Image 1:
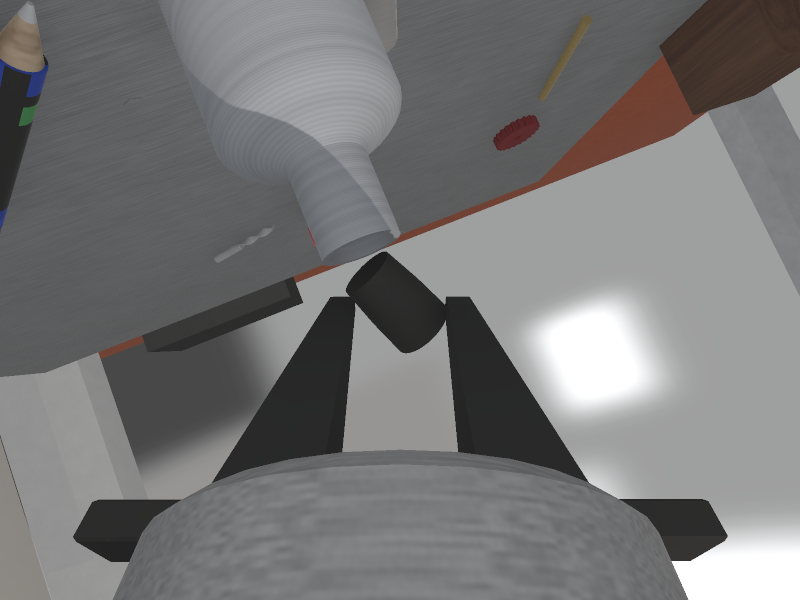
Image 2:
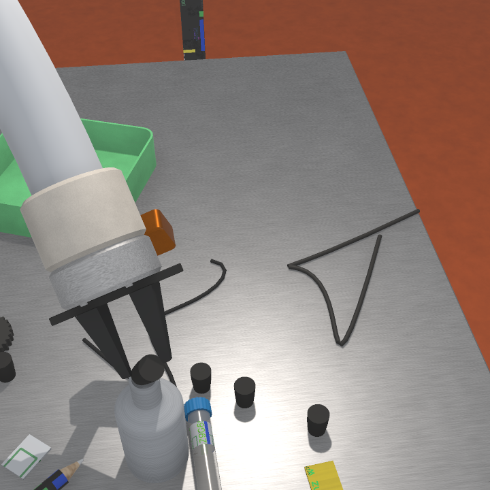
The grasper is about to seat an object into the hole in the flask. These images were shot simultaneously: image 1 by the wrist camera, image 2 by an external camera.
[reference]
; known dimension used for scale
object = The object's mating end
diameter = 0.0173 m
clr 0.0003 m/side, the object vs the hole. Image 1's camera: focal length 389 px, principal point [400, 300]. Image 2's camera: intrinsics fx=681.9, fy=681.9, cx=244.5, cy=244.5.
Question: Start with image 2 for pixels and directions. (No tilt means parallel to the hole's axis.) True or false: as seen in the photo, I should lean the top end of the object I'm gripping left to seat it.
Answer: True
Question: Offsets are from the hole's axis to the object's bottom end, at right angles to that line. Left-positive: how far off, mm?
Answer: 1 mm
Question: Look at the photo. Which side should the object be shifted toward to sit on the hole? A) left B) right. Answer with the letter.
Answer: B
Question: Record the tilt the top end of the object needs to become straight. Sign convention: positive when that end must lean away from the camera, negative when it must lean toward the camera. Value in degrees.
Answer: 28°
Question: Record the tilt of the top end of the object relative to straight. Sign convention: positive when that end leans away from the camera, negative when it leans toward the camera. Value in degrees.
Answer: -28°
